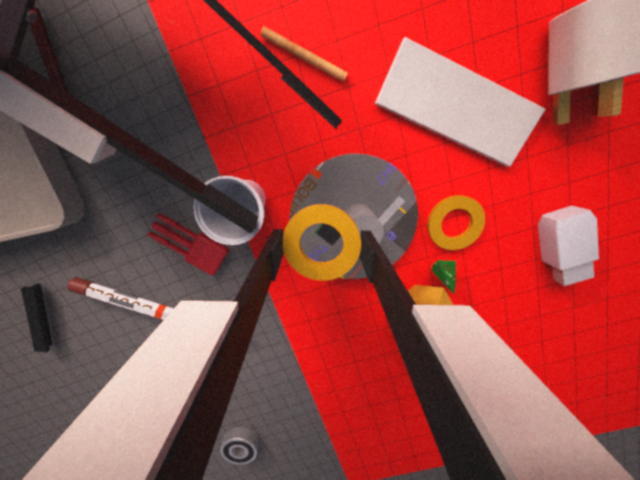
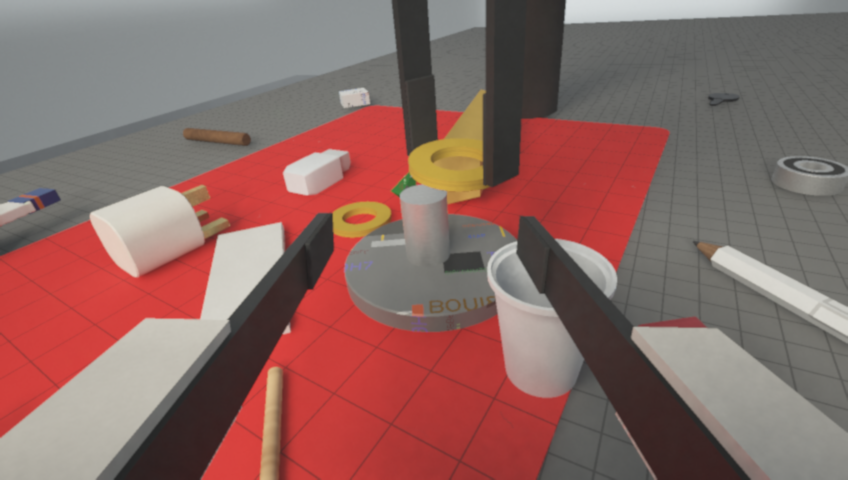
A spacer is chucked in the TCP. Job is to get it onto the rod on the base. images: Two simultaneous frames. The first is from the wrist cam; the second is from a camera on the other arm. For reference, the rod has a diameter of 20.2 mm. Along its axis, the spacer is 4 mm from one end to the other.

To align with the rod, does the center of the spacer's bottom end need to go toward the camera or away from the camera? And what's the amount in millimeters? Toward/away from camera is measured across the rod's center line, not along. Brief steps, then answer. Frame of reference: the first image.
The first image: leading end at [321, 242], rod at [364, 233]
The second image: leading end at [458, 167], rod at [423, 194]
Let g be the gap along the axis, d the offset away from the first image's camera, and s the offset to the right in the first image
s ≈ -22.1 mm
In the first image it looks -5.7 mm out along the axis: 0.33 g + 0.92 d + 0.21 s = -5.7
In the second image it looks 8.5 mm out along the axis: 0.91 g + 0.35 d + 0.24 s = 8.5
Solving: g = 18.1 mm, d = -7.6 mm
So: Away, 7.6 mm
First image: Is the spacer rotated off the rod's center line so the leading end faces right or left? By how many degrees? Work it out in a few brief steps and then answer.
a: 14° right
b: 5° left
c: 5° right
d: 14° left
Leading end at [321, 242]
10 mm back along its center line: [320, 248]
If it were straight, that would be at [322, 249]
The difference has a component of 1.7 px left
At about 2.24 px/mm, that's 1.7 / 2.24 = 0.8 mm
Its tail end leans asin(0.8 / 10) = 5° that way, so its leading end points right
So: c
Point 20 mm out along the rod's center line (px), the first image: [371, 245]
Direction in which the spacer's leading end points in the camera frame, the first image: [0.09, -0.31, 0.95]
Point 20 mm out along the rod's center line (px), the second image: [419, 149]
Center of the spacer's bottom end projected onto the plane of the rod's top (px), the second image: [460, 211]
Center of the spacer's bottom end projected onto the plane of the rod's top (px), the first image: [321, 231]
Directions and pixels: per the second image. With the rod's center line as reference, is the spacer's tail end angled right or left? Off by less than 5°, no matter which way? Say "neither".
neither
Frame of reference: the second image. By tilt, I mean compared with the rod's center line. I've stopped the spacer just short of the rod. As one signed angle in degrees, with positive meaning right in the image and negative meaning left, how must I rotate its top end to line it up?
-3°
